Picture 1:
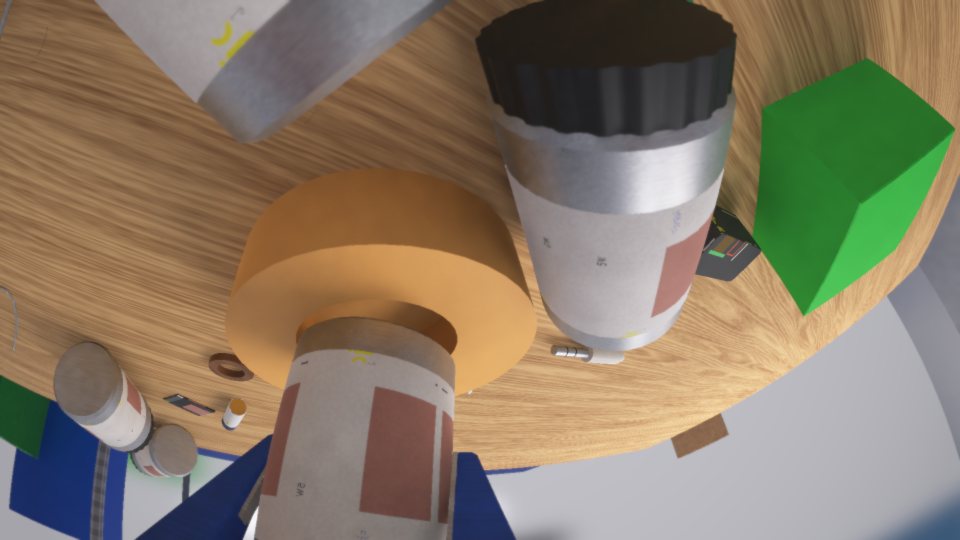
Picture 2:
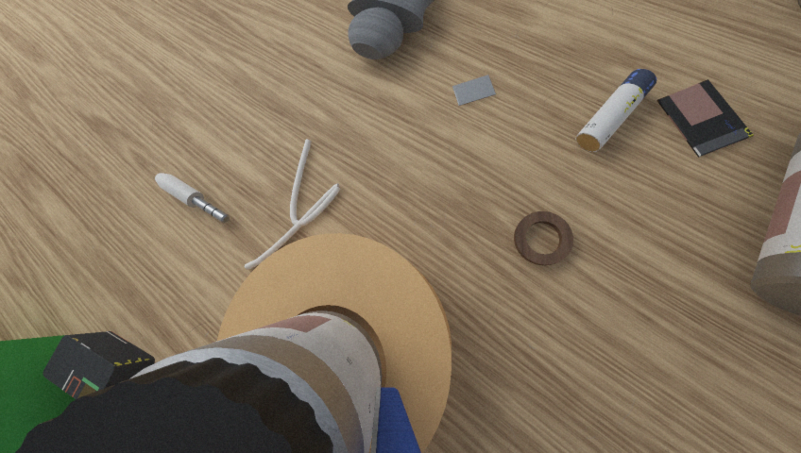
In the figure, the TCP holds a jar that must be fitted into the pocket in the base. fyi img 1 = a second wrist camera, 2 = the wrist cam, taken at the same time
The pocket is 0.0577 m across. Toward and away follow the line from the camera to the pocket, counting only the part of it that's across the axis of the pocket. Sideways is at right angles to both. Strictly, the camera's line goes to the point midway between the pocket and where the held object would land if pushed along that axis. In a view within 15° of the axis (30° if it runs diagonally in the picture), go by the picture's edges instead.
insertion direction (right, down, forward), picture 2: [0.17, 0.23, 0.96]
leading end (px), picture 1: (376, 359)
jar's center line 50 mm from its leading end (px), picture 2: (272, 428)
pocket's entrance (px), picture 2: (325, 369)
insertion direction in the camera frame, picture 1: [-0.17, -0.76, 0.63]
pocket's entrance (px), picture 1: (376, 347)
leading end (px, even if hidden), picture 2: (320, 374)
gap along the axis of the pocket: 5.2 mm
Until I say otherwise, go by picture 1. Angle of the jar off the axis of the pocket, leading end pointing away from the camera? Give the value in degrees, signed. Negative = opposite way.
1
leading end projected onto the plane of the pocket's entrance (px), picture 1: (376, 346)
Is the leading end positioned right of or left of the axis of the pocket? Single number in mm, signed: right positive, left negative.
-0.2
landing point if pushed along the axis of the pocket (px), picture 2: (325, 371)
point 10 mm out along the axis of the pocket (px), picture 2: (315, 375)
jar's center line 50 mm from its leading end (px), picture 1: (356, 505)
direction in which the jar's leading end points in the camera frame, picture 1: [0.00, -0.74, 0.68]
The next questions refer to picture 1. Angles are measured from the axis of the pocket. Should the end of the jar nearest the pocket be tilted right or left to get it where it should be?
left
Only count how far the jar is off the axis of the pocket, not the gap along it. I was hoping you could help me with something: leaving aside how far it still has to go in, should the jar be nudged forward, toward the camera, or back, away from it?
back
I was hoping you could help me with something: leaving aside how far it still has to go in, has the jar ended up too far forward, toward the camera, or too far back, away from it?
forward
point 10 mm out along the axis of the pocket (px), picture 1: (377, 372)
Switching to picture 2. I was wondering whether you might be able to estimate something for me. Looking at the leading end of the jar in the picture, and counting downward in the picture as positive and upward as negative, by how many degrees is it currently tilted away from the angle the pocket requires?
-7°
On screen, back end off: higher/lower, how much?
Lower, 7°
